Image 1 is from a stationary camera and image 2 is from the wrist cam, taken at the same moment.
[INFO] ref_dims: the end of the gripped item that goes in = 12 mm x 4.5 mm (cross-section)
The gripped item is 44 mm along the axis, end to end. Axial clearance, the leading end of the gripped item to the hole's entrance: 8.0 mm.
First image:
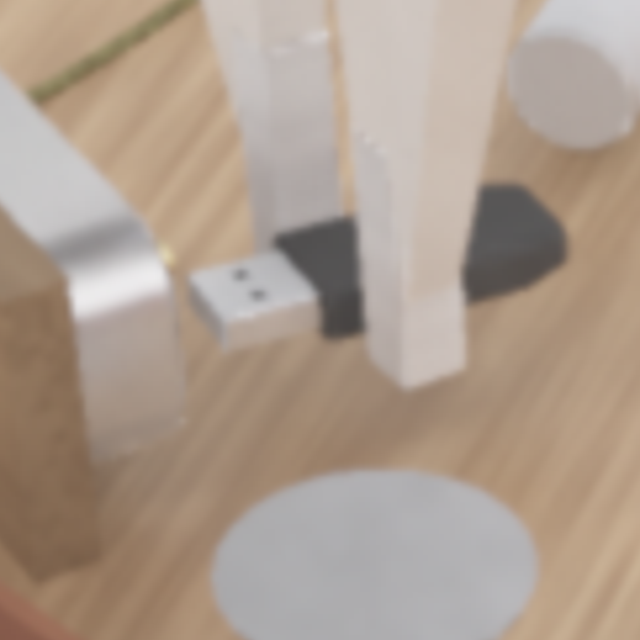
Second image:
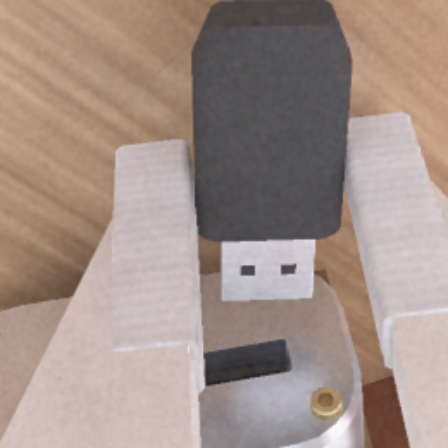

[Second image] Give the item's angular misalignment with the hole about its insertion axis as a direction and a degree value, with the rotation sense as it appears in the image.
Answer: clockwise 4.7 deg

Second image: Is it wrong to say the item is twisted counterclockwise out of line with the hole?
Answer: Yes

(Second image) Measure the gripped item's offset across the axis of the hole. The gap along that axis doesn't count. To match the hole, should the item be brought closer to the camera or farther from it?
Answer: Closer

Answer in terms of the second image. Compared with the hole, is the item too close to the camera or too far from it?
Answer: Too far

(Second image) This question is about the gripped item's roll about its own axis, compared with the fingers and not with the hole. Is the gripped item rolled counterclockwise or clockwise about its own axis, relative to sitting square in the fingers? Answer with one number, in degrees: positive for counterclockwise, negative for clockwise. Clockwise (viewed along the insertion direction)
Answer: -1.3

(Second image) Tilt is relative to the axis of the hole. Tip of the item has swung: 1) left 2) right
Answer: 1

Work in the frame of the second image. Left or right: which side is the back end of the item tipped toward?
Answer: Right

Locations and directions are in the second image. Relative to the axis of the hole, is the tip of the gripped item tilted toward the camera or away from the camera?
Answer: toward

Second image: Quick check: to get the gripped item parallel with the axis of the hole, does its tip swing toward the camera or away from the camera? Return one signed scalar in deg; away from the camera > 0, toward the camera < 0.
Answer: 1.6
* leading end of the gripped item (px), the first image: (205,313)
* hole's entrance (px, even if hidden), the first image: (123,281)
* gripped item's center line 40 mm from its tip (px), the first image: (516,230)
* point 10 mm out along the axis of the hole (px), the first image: (199,254)
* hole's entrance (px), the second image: (242,362)
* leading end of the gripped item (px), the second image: (266,287)
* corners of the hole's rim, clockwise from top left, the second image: (193,354), (286,338), (293,371), (197,387)
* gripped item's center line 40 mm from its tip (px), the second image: (272,38)
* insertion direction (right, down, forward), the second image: [0.09, 0.83, 0.54]
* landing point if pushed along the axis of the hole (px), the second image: (270,327)
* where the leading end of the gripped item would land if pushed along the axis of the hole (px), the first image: (144,335)

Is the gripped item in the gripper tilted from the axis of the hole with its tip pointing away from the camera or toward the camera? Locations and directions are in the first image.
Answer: away

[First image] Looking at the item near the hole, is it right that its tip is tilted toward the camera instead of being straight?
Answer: No
